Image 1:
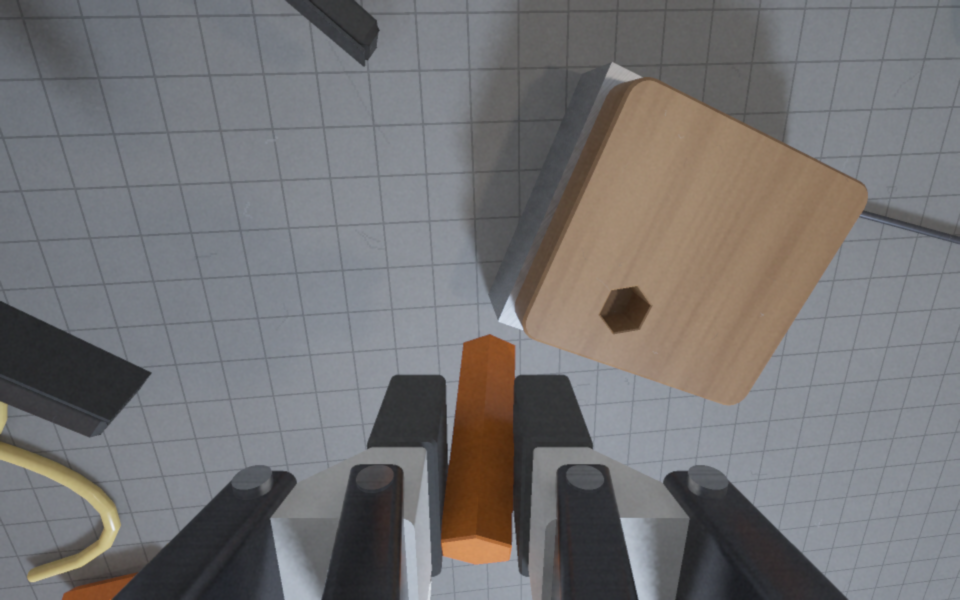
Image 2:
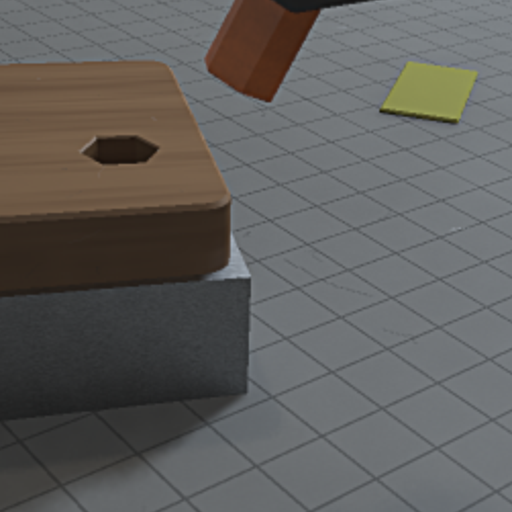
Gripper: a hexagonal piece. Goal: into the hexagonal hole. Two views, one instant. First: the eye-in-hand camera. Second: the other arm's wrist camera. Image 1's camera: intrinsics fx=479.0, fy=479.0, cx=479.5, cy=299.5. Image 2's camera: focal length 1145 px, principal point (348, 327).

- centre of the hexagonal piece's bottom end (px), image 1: (489, 352)
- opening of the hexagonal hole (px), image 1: (625, 310)
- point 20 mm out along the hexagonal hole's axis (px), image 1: (656, 337)
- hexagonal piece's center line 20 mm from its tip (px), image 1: (483, 431)
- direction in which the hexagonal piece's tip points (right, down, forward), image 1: [0.07, -0.70, 0.71]
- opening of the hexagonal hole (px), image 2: (120, 149)
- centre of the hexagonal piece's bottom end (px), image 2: (236, 82)
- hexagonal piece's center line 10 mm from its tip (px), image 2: (265, 27)
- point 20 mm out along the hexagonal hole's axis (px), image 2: (116, 52)
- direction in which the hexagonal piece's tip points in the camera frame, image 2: [-0.50, 0.80, 0.33]
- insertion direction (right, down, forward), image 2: [-0.07, 0.85, 0.53]
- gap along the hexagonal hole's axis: 29 mm
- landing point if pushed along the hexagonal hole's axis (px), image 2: (233, 239)
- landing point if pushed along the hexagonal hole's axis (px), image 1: (476, 308)

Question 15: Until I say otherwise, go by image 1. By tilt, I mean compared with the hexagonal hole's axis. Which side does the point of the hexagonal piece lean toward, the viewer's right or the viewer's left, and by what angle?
The viewer's right, 9°

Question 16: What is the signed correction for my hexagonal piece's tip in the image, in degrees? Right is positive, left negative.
-9°

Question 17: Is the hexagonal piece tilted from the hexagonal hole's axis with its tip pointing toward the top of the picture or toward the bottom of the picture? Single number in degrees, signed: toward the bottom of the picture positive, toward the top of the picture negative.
-25

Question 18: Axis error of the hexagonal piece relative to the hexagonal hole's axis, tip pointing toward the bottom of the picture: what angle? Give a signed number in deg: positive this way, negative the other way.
-25

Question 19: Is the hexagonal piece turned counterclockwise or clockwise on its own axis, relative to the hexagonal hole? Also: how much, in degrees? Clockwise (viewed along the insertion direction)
22° counterclockwise

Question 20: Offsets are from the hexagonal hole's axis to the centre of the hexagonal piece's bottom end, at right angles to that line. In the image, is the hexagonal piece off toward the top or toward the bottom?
Top
